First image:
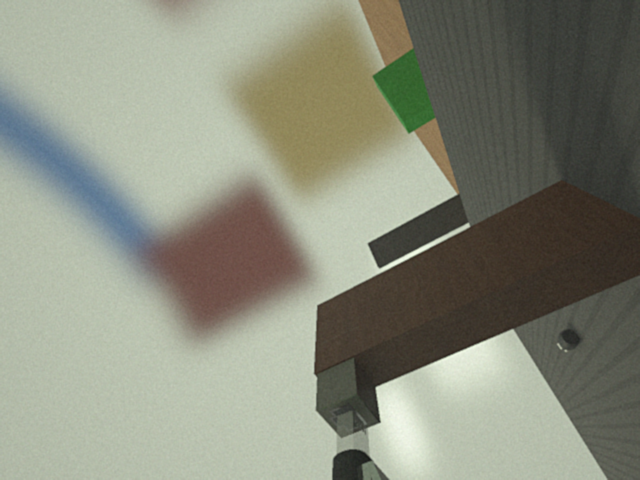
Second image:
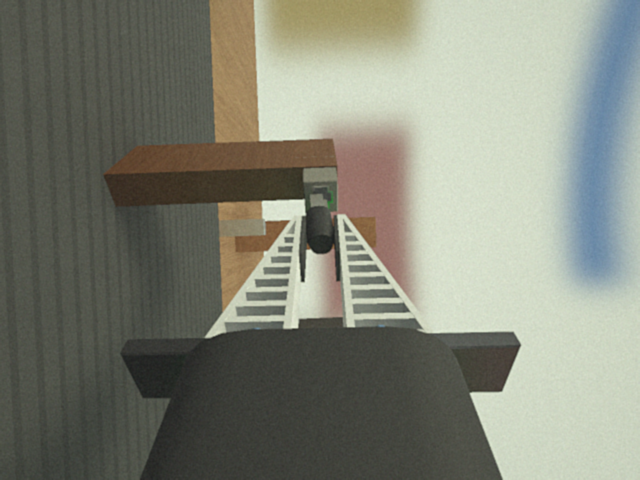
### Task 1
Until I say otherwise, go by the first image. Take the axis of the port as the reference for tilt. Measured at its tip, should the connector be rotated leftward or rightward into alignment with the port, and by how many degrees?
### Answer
Leftward, 2°
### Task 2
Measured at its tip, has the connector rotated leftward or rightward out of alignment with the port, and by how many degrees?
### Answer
Rightward, 2°
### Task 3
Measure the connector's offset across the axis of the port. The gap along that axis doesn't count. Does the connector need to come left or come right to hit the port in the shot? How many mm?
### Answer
Left, 1.5 mm
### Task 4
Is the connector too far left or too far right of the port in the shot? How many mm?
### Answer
Right, 1.5 mm
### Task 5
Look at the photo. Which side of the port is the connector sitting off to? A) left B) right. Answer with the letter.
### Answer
B
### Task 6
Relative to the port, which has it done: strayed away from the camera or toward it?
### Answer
toward
